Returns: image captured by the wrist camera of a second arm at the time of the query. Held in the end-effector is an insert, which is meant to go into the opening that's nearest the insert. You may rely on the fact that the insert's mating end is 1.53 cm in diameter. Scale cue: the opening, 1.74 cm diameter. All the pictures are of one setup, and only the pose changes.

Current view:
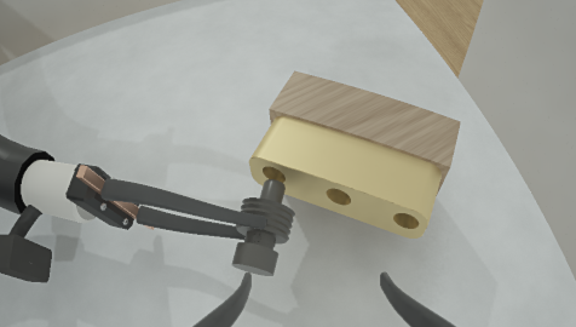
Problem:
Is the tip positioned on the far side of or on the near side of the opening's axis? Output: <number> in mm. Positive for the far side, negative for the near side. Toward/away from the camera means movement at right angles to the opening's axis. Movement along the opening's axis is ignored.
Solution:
1.7
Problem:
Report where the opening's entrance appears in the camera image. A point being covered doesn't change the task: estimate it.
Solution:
(273, 174)
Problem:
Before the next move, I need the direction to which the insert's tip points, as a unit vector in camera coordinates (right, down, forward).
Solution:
[0.22, -0.94, 0.26]
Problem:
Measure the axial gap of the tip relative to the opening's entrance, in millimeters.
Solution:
4.5 mm

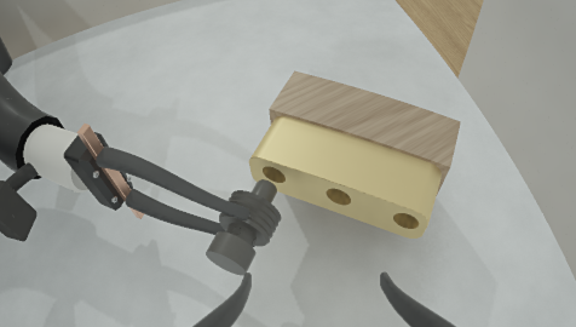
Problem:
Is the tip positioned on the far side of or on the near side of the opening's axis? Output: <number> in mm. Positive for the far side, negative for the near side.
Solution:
0.0
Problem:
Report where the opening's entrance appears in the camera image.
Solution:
(273, 174)
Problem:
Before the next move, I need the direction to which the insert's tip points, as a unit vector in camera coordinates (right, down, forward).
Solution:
[0.39, -0.82, 0.41]
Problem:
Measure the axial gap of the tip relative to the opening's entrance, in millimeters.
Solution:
9.6 mm

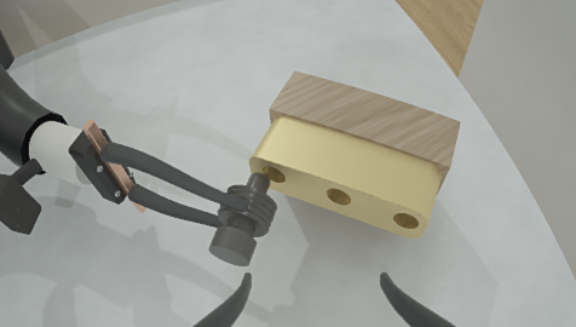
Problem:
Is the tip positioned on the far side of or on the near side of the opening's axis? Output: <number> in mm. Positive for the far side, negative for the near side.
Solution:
7.6
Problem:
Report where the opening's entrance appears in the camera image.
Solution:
(273, 174)
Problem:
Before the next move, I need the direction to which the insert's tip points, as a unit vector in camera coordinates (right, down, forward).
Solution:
[0.29, -0.87, 0.40]
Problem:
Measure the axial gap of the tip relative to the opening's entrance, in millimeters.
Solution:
3.0 mm

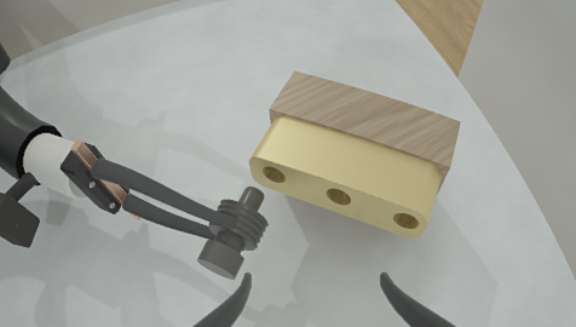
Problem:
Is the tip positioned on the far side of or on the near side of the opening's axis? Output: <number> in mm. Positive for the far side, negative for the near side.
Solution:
12.0
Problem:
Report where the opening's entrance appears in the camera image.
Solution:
(273, 174)
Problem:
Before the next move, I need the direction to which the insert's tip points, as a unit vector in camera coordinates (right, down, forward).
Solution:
[0.39, -0.86, 0.34]
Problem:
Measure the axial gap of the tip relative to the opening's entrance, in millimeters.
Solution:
11.9 mm

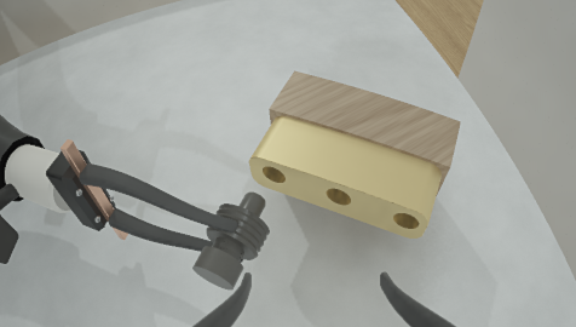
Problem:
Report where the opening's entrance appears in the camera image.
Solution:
(273, 174)
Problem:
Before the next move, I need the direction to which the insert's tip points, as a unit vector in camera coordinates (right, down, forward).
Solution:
[0.39, -0.82, 0.41]
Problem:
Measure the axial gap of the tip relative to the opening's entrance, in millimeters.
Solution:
21.4 mm

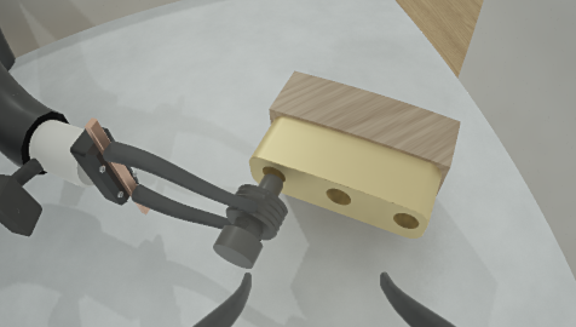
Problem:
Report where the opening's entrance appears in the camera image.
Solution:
(273, 174)
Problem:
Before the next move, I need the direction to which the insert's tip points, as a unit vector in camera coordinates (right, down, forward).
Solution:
[0.39, -0.82, 0.41]
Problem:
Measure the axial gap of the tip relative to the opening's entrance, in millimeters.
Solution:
3.9 mm

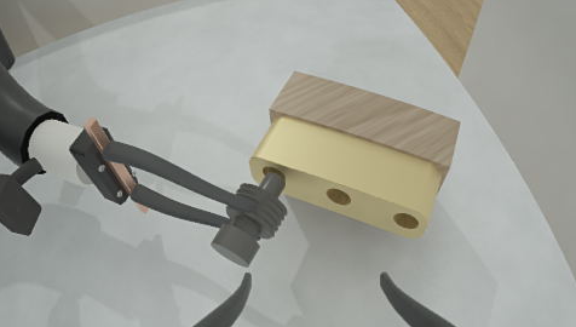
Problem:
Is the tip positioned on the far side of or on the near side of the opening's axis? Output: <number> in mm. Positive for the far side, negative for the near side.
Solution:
-3.6
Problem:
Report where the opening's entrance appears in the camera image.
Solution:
(273, 174)
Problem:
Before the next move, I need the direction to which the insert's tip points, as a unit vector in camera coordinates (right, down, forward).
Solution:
[0.47, -0.82, 0.32]
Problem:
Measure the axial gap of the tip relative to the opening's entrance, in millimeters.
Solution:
3.5 mm

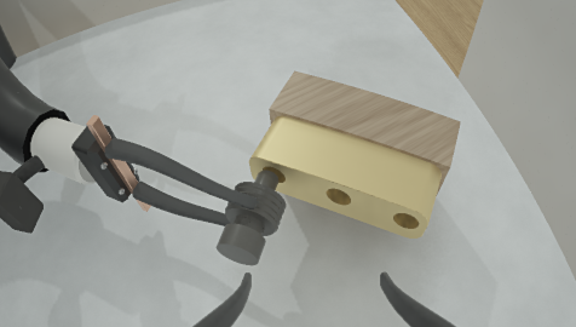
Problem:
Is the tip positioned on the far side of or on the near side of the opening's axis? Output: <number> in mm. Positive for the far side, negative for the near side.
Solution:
1.8
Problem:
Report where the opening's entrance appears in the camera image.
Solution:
(273, 174)
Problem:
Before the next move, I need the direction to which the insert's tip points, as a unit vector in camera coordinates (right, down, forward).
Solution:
[0.29, -0.86, 0.43]
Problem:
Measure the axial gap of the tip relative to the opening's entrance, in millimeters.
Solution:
1.8 mm
